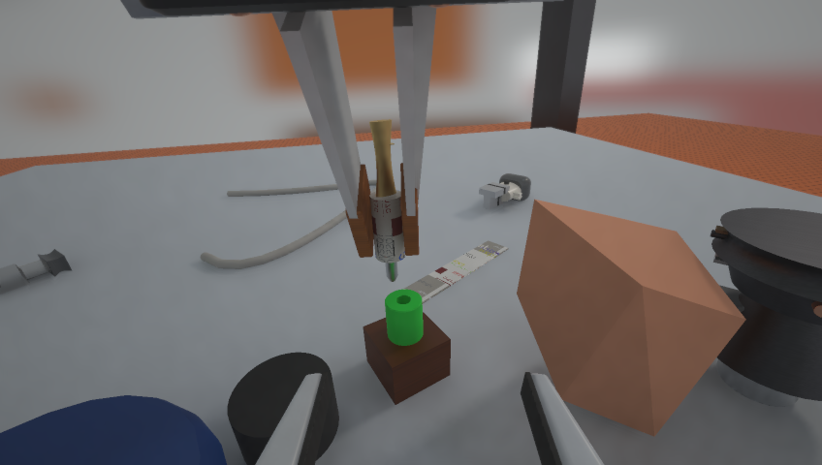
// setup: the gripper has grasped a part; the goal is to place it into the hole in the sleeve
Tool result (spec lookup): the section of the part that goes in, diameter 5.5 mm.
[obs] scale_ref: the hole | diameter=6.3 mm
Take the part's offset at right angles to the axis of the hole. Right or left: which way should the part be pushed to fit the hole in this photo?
It should be pushed to the right.

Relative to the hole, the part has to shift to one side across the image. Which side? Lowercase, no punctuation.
right

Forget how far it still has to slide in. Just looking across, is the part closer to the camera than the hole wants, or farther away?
farther away
